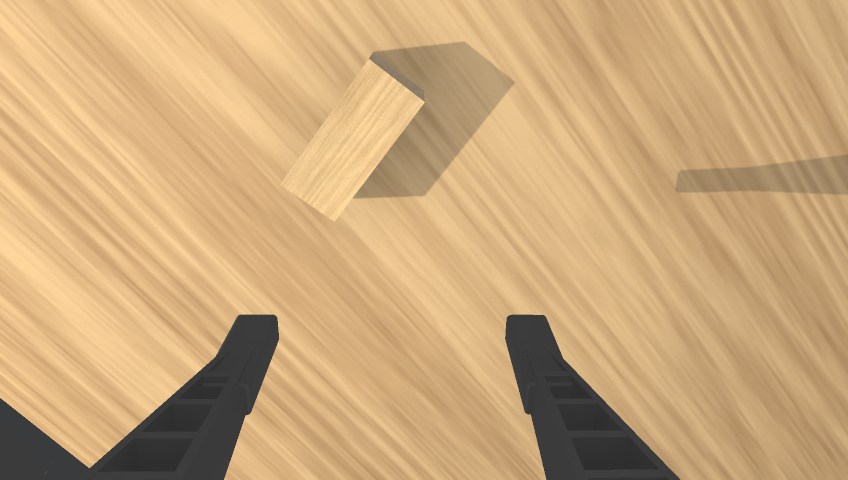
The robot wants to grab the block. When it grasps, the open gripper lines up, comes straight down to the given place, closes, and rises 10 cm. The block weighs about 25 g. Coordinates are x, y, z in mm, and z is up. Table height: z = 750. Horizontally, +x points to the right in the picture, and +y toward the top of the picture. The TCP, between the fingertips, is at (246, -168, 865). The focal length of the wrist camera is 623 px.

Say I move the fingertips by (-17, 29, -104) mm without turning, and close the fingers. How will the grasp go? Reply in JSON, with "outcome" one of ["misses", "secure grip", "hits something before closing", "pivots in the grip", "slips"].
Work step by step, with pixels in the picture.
Open fingertips: (280, 133) and (429, 134)
Their height above the table: 11 mm
Way in: clear.
The fingers overlap it by 18 mm from their tips.
Width at the pads: 35 mm
Once gripped, the pads press on it about 20° from head-on.
Weight: about 25 g
Center of mass: (354, 135), 0 mm horizontally from the middle of where it's gripped
The pads can hold that.
Answer: {"outcome": "secure grip"}

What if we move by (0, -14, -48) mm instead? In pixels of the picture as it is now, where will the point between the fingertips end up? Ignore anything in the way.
(397, 293)

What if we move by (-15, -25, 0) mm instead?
(340, 407)
